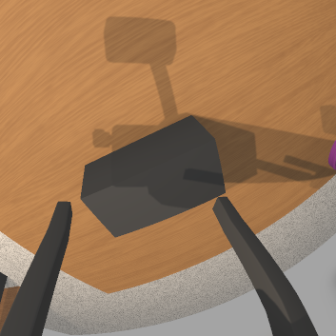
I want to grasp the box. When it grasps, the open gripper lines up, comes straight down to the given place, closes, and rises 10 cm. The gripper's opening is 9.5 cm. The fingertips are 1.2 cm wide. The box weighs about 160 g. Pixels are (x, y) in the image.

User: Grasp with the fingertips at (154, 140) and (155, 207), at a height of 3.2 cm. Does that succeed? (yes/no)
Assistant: yes
